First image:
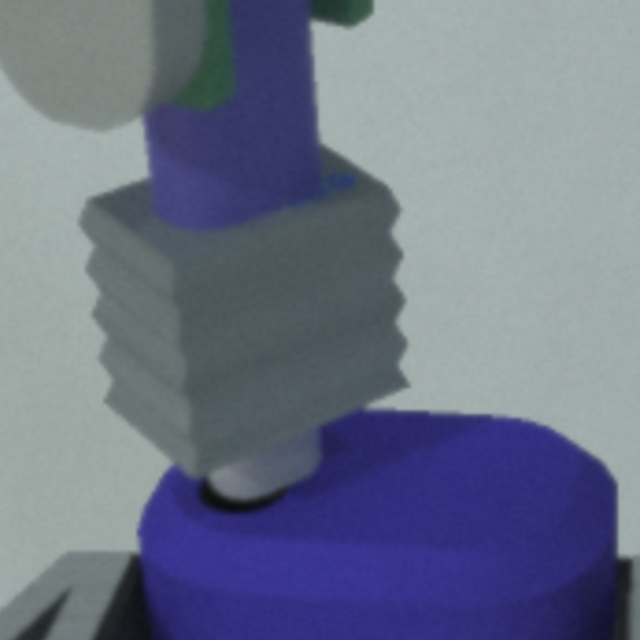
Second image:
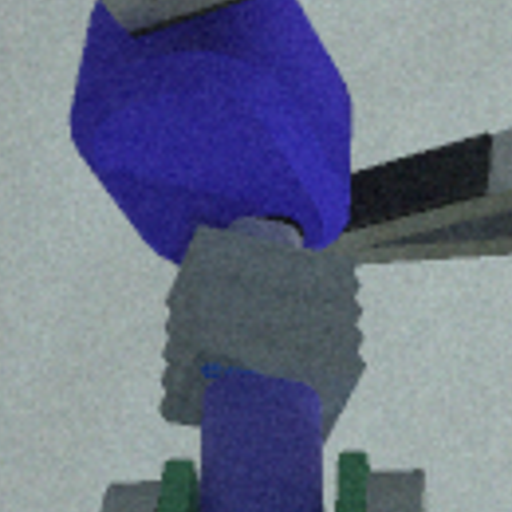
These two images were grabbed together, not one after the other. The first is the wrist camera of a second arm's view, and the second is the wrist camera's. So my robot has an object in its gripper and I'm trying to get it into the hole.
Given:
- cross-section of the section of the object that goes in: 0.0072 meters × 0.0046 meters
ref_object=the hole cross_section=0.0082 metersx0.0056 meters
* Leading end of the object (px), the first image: (265, 469)
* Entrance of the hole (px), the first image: (248, 478)
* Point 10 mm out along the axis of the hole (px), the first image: (232, 336)
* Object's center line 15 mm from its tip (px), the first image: (245, 259)
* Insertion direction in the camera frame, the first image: [0.01, 0.85, 0.52]
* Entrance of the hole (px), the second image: (262, 237)
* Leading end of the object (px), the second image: (263, 236)
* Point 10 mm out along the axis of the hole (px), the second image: (255, 322)
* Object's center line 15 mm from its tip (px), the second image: (262, 361)
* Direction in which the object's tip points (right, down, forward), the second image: [-0.11, -0.59, 0.80]
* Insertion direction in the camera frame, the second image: [-0.05, -0.64, 0.77]
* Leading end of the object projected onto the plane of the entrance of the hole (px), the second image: (263, 226)
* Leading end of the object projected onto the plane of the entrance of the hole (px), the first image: (267, 487)
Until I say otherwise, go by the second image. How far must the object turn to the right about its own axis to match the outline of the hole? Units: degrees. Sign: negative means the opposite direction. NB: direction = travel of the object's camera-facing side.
-43
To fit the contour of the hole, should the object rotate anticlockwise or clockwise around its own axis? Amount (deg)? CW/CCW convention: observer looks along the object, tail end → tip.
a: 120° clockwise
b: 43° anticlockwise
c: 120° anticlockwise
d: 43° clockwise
b
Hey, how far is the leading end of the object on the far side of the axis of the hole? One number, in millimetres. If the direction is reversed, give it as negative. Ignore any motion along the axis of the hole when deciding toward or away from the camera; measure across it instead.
-1.7
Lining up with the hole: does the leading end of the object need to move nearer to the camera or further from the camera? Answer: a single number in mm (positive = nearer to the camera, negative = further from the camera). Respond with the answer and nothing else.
-1.7
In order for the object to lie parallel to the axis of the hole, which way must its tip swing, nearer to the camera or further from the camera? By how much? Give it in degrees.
4° nearer
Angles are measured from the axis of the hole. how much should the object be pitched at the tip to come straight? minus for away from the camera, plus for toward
+4°
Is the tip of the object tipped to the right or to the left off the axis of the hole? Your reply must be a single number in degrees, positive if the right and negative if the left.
-3
